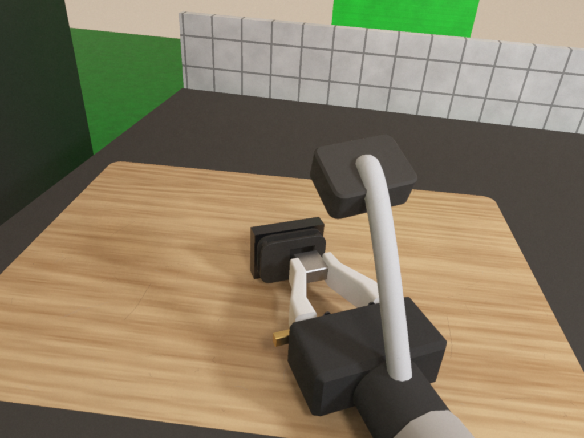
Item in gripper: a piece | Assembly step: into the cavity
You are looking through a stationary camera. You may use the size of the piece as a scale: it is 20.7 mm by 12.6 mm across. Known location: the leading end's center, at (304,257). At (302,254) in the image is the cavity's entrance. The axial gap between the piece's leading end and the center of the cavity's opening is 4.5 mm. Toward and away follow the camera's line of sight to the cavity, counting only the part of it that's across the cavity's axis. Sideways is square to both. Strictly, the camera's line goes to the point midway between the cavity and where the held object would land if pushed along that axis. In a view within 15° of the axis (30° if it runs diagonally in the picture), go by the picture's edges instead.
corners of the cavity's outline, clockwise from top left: (290,249), (314,245), (313,258), (289,262)
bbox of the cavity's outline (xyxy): [289, 245, 314, 262]
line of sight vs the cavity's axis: 42.7 degrees
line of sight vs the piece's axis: 42.5 degrees
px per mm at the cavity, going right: 1.2
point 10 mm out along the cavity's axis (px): (306,261)
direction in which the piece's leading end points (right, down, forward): [-0.35, -0.51, 0.79]
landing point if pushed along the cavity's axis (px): (302,254)

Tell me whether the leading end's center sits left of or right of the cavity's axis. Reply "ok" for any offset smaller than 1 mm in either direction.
ok

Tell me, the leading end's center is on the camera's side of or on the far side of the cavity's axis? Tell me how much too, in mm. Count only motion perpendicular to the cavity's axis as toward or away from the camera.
far side, 0.9 mm

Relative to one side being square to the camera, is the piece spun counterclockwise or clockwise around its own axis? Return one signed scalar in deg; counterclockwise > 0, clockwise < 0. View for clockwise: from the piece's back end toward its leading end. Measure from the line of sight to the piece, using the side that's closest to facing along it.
-29.2

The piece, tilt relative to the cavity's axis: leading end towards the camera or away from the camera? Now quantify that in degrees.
away, 0.8 degrees
